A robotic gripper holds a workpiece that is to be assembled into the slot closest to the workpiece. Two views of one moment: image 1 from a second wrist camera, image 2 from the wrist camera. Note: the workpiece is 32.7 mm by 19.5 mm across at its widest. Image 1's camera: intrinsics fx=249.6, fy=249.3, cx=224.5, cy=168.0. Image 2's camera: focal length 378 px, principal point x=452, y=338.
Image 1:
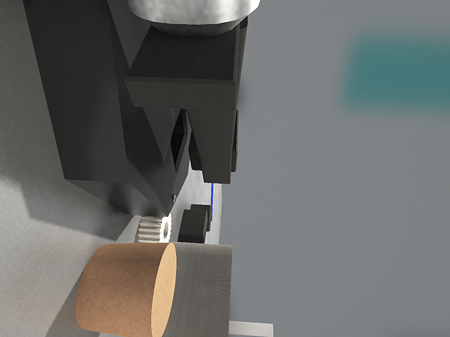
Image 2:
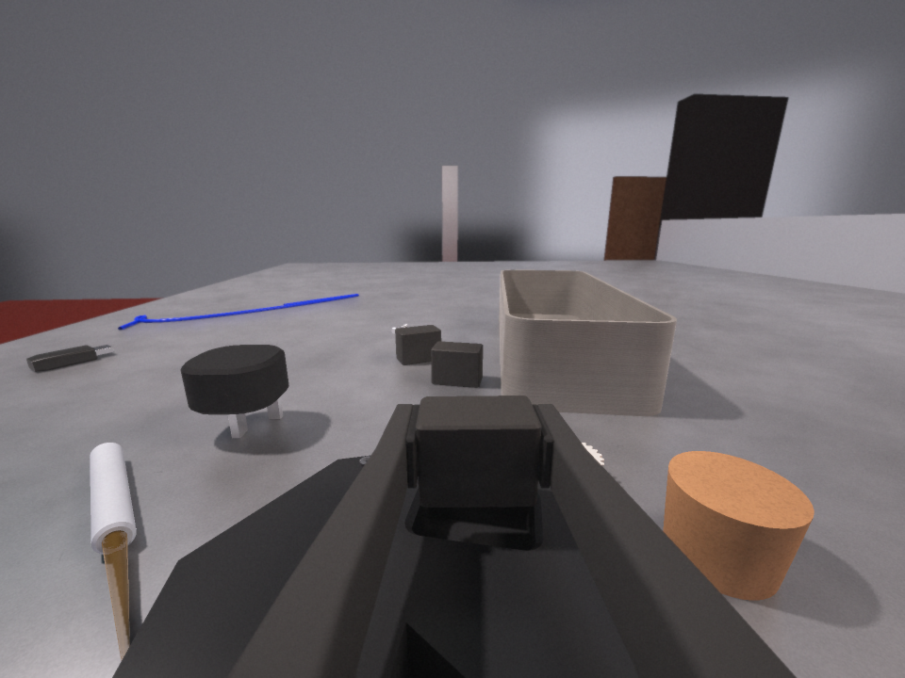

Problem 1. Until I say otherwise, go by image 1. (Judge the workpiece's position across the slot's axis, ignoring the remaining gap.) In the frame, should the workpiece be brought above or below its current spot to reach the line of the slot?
Above
